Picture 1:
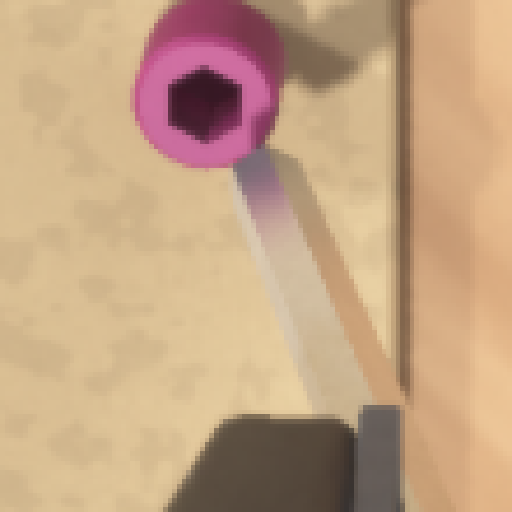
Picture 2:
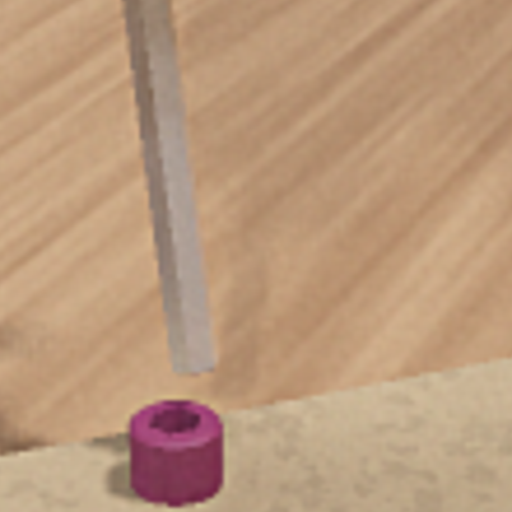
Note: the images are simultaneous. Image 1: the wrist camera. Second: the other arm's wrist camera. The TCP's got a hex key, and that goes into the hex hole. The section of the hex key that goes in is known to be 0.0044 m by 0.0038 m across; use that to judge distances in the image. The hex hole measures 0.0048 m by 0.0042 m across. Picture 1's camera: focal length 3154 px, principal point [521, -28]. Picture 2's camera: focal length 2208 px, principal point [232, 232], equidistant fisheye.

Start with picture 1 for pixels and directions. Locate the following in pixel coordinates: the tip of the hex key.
[264, 178]
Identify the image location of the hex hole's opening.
[205, 105]
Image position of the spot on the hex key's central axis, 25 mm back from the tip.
[348, 380]
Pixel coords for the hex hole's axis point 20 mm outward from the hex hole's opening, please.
[168, 268]
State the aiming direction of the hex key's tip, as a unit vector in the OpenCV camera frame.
[-0.24, -0.33, 0.92]
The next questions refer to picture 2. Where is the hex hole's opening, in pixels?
[175, 420]
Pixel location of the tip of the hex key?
[195, 368]
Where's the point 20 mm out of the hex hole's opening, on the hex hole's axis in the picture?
[169, 210]
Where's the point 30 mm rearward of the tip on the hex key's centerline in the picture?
[151, 32]
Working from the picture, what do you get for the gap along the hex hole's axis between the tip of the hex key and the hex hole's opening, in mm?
2.8 mm
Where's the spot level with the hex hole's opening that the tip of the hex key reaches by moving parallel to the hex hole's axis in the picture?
[196, 396]
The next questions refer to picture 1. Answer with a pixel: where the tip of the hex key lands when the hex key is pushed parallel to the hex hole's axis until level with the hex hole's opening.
[268, 157]
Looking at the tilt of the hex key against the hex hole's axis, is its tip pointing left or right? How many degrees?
Left, 13°
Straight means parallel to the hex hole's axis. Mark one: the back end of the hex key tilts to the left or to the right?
right
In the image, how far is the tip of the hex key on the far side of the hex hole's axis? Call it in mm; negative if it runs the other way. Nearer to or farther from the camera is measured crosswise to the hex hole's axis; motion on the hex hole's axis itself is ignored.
+2.4
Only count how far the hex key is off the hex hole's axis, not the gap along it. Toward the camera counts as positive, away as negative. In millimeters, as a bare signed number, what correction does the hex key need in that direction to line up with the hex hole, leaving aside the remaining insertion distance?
2.4
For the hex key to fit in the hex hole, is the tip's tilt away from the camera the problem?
Yes
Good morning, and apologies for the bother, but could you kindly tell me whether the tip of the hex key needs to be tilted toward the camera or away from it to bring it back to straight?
Toward
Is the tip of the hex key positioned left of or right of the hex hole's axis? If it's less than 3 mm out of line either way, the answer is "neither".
Right
